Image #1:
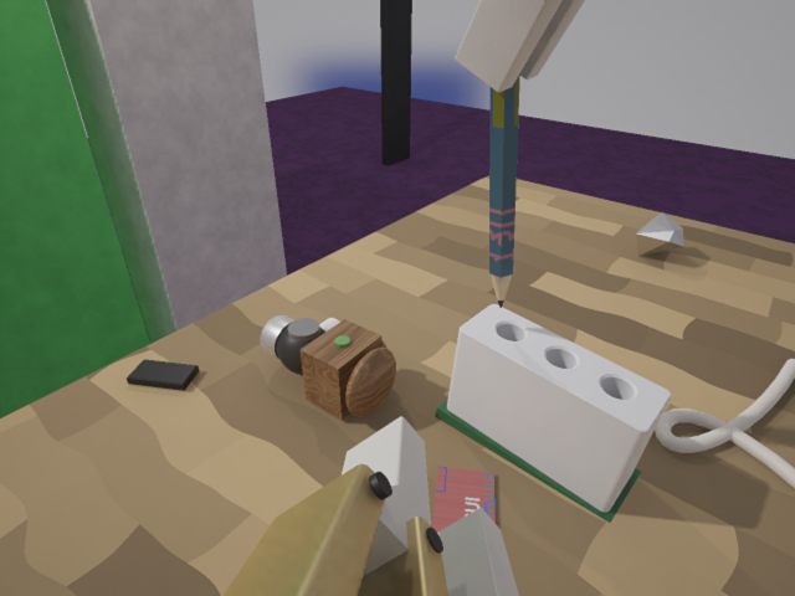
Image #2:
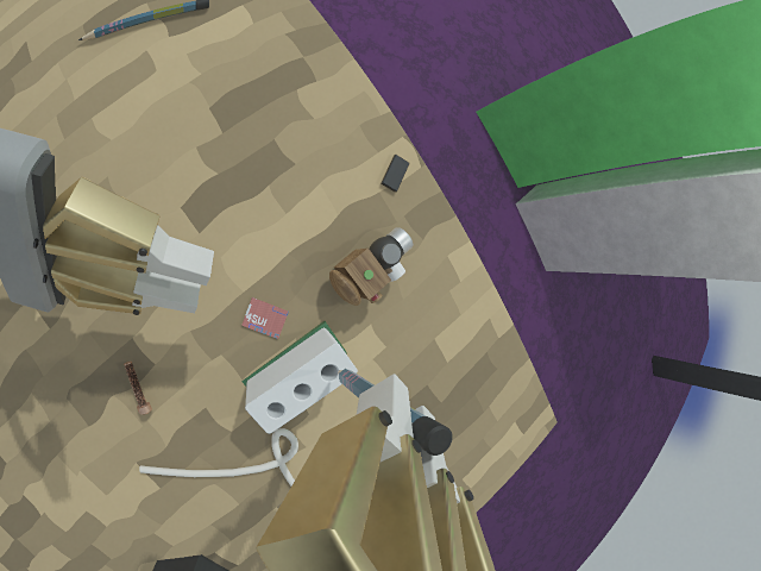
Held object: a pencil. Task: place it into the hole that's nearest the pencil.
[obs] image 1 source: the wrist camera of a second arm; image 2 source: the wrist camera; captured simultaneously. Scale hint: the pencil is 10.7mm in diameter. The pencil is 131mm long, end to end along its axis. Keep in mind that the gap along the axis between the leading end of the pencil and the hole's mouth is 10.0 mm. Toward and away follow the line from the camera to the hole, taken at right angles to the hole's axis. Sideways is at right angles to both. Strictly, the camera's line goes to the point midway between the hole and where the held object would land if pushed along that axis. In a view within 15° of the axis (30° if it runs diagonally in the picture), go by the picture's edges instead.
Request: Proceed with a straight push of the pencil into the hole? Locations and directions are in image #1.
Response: Not yet. Tilt the pencil's back end 8.5° right and 3.4° to the far side, pivoting on its leading end. Move the pencil 6.5 mm right and 1.1 mm to the near side. Then guide it straight in.
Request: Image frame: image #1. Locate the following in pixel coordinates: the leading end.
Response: (500,307)
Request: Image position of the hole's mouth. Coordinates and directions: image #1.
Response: (511,330)
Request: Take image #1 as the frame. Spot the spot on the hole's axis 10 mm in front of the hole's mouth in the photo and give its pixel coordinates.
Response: (515,311)
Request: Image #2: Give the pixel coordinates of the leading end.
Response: (338,371)
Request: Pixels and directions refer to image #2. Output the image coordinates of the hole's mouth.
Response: (329,373)
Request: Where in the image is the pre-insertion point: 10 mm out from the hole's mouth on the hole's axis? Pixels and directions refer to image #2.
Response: (332,378)
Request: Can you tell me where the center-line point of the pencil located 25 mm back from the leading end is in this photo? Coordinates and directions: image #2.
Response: (349,378)
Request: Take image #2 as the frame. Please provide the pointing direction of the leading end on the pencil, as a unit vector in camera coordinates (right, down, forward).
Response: [-0.36, 0.05, 0.93]
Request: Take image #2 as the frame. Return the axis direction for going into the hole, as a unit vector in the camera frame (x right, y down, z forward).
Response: [-0.33, -0.10, 0.94]
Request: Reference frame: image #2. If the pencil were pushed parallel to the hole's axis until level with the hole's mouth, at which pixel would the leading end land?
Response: (335,366)
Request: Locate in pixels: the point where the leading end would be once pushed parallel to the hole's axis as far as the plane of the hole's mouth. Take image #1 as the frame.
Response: (496,325)
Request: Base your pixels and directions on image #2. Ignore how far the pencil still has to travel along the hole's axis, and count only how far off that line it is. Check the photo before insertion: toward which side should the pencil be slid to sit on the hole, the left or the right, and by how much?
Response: The left, 6.2 mm
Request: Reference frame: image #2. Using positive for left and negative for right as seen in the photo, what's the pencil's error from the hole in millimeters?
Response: -6.2 mm
